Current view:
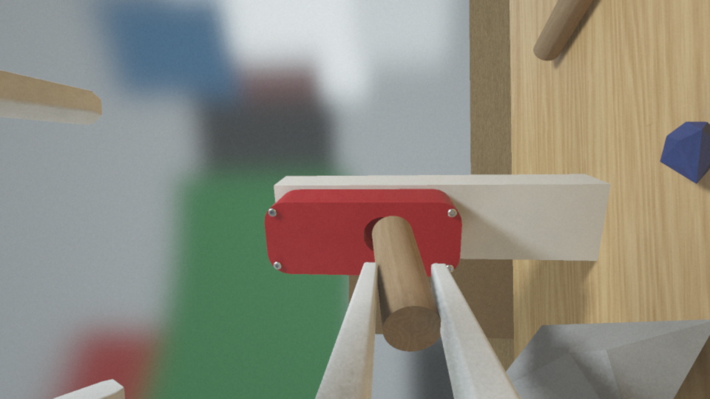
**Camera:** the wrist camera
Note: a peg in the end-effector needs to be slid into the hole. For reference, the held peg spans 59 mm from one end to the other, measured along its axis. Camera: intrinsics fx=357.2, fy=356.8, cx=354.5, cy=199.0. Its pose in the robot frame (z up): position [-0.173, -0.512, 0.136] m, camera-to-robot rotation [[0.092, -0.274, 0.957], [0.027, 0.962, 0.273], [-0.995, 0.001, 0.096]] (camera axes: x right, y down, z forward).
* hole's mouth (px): (383, 235)
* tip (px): (392, 233)
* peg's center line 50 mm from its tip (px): (408, 308)
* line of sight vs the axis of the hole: 22°
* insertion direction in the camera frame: [0.09, -0.27, 0.96]
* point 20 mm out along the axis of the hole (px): (382, 251)
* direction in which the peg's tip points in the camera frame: [-0.01, -0.41, 0.91]
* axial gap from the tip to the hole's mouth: 26.3 mm
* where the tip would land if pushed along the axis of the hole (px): (391, 215)

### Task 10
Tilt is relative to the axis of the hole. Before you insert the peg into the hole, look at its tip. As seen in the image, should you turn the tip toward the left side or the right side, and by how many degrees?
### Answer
The right side, 6 degrees

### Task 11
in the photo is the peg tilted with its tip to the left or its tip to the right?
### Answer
left

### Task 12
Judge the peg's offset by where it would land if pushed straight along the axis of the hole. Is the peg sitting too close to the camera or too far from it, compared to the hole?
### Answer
Too close

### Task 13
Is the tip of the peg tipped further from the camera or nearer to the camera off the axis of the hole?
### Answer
nearer

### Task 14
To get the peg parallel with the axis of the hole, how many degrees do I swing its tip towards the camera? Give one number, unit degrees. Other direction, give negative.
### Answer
-8

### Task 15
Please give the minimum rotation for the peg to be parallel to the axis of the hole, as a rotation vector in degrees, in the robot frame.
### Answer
[0, 6, 8]

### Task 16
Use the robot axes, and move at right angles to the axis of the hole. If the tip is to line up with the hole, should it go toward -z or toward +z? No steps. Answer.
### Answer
+z

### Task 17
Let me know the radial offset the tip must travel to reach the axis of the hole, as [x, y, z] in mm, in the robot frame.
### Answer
[0.0, 11.5, 4.7]

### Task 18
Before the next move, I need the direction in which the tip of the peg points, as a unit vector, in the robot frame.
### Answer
[0.98, -0.14, 0.10]
